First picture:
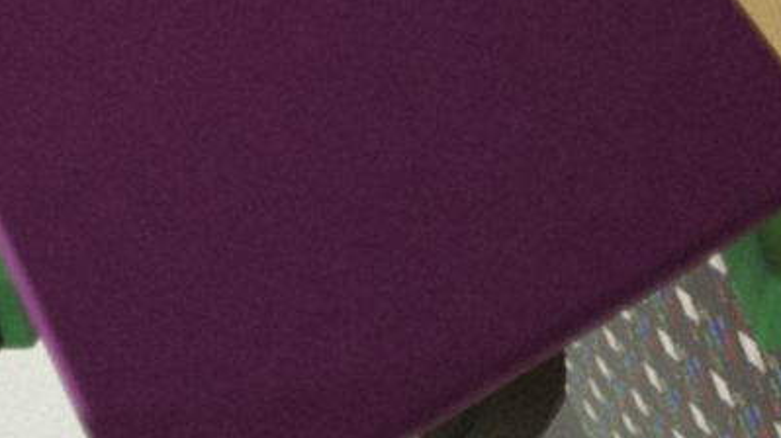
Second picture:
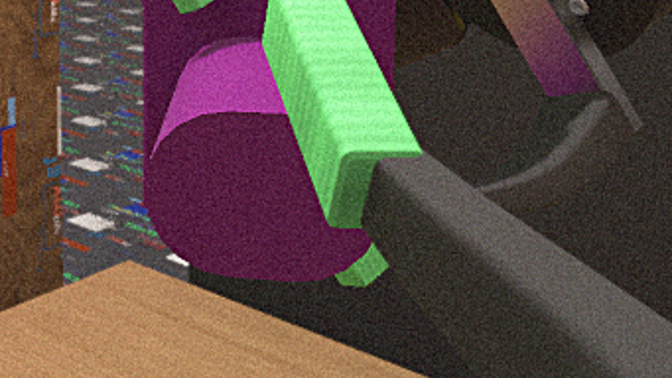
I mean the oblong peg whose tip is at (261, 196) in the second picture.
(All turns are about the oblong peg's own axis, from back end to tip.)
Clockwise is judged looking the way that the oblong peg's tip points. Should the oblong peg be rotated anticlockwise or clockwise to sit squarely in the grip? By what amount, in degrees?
Clockwise, 30°

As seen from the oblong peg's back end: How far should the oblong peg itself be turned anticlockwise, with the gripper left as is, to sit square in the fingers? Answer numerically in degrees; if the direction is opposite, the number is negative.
-30
